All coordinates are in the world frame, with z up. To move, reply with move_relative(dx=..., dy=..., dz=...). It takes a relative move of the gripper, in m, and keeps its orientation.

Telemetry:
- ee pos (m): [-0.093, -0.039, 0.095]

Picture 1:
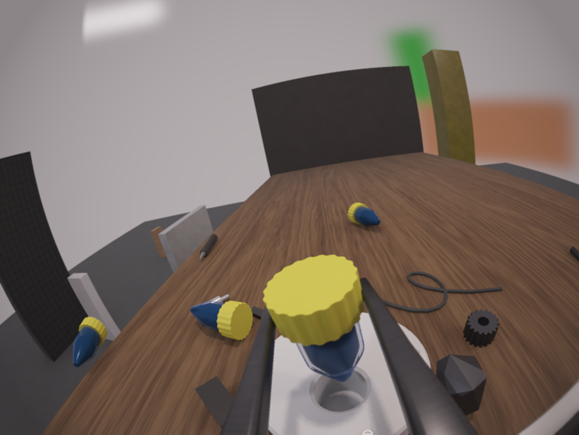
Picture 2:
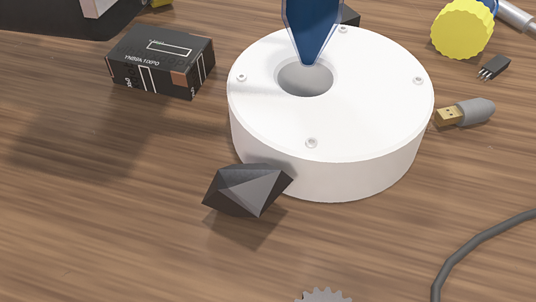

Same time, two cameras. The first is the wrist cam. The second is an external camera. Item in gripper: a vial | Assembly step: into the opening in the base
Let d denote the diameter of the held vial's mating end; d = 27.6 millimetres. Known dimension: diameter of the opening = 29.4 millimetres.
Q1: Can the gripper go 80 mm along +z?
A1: move_relative(dx=0.000, dy=0.000, dz=0.080)

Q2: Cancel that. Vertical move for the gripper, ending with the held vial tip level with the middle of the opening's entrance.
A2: move_relative(dx=0.000, dy=0.000, dz=-0.009)
